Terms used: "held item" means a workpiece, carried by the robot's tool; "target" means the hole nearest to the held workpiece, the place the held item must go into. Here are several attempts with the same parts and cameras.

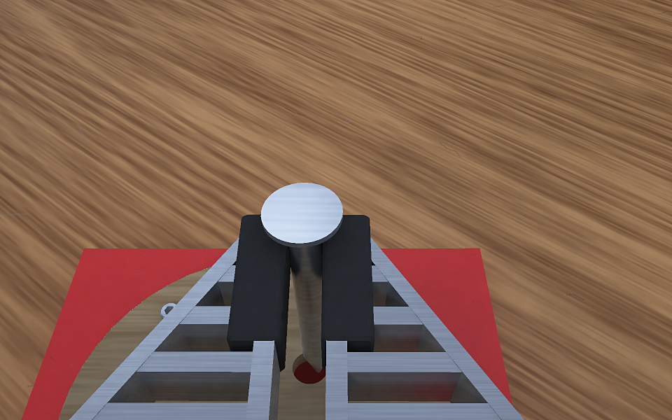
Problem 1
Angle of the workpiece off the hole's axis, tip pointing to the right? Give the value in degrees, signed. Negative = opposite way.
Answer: 2
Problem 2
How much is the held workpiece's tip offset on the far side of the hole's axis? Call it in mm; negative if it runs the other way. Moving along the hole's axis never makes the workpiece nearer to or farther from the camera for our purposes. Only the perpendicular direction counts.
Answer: -1.0
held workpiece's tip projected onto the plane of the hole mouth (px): (318, 371)
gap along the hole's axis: 0.2 mm

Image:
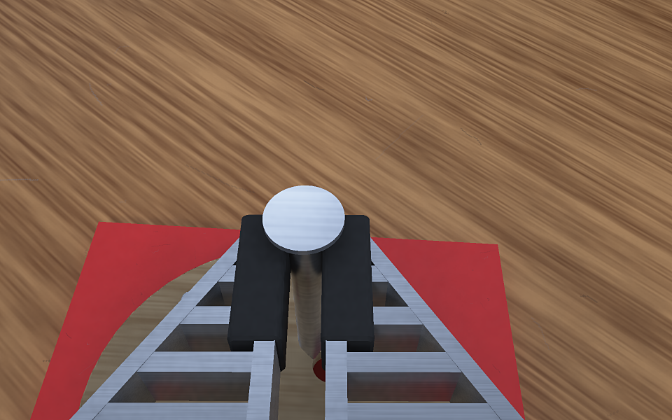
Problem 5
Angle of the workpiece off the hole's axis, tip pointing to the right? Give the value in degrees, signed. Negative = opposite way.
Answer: 3
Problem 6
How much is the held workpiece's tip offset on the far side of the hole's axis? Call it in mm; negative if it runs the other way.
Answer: 1.6
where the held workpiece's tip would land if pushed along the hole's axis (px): (313, 357)
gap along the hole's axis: 0.2 mm

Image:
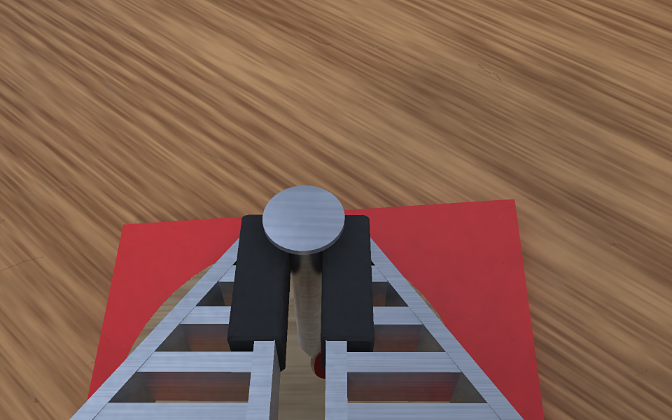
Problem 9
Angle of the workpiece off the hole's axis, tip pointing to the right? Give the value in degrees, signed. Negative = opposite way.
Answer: -10
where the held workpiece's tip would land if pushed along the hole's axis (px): (316, 361)
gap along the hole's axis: 3.7 mm

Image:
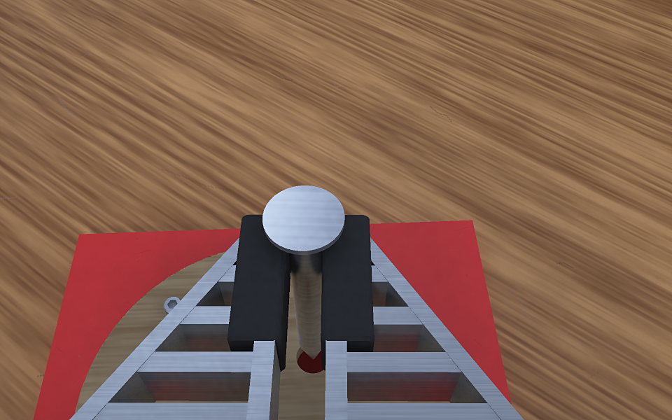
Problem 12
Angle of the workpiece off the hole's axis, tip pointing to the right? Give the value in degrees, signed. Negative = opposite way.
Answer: 0
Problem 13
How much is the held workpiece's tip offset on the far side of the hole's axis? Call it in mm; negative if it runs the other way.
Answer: -1.3
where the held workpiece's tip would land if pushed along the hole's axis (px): (313, 362)
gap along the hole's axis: 2.9 mm

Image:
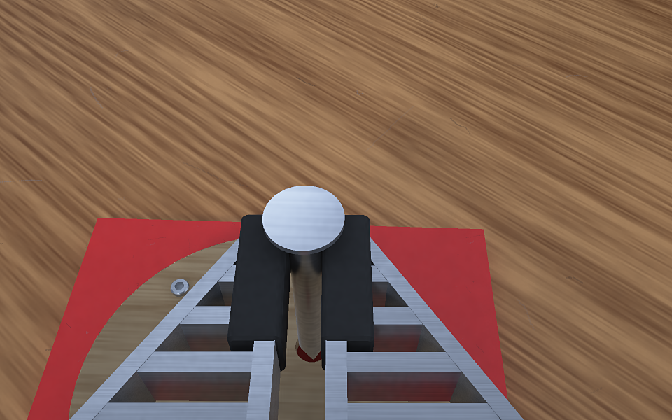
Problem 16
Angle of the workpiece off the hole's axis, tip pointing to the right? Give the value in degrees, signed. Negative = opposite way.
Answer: 0
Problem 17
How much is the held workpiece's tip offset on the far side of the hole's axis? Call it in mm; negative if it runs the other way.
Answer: -3.8
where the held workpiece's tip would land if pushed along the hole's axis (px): (313, 362)
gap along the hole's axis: 2.6 mm

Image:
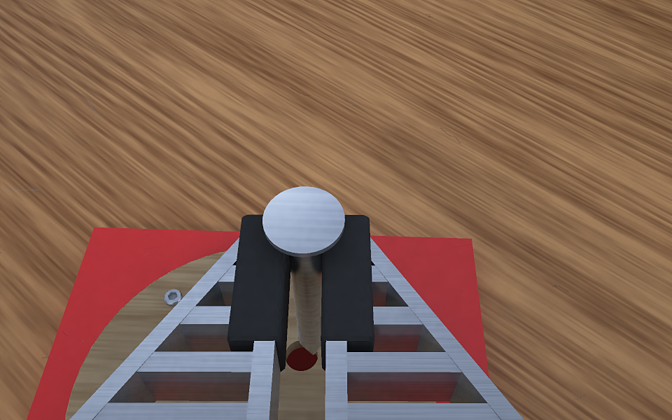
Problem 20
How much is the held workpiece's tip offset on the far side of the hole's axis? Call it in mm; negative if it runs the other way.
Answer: -3.1
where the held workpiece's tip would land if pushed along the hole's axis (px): (314, 366)
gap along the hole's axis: 7.3 mm
